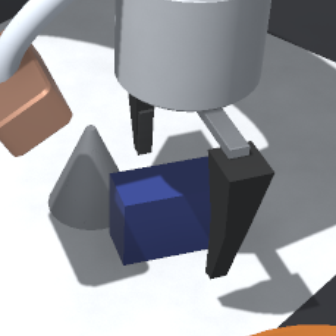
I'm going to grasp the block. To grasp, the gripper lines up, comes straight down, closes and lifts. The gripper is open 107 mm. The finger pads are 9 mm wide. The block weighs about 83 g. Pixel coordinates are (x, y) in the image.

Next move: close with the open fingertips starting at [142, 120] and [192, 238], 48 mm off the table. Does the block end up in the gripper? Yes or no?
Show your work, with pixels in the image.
Way in: clear.
Between the pads: nothing. They close 3 mm short of it.
Answer: No
